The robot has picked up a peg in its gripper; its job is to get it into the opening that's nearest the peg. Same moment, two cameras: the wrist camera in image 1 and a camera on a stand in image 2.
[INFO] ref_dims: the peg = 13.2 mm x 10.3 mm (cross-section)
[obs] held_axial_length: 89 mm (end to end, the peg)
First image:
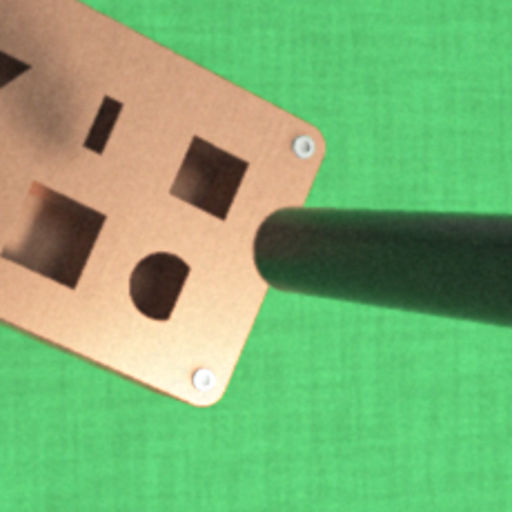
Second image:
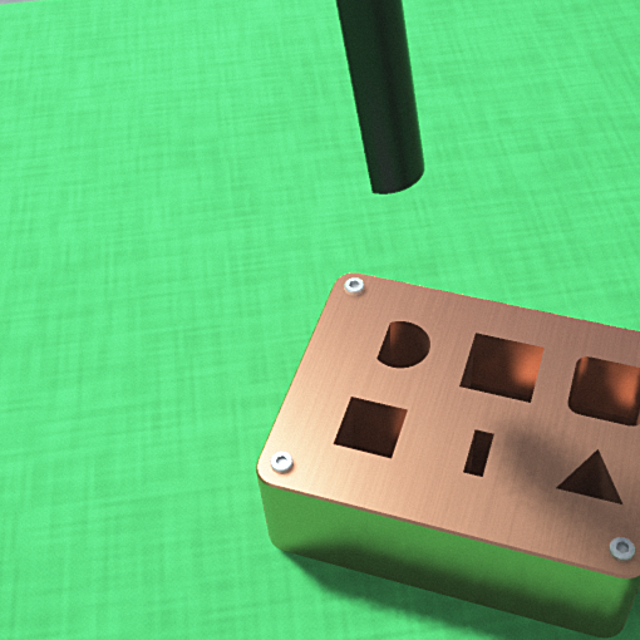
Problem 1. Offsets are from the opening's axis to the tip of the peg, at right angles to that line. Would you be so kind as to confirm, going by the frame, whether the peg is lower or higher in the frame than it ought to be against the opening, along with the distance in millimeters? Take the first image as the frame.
Higher, 6.3 mm

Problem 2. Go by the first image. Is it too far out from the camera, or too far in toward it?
Too far out from the camera, 3.1 mm.

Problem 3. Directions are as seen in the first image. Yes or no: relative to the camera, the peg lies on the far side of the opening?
Yes

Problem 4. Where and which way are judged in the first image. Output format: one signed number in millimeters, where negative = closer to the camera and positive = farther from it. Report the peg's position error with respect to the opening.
3.1

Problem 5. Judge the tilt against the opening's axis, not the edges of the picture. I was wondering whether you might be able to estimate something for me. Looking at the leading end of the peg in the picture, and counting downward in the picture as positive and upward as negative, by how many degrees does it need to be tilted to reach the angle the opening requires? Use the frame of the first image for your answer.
+3.5°

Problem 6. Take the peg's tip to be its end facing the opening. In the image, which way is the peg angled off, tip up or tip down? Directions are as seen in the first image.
Tip up

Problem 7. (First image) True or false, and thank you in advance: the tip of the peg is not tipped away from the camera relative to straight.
True

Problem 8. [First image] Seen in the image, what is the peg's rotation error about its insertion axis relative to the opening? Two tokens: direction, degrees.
anticlockwise 24.3

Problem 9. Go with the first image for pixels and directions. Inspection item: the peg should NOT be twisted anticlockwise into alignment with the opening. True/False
True

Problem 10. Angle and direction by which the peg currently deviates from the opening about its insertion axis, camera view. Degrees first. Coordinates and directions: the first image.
24.3° counterclockwise
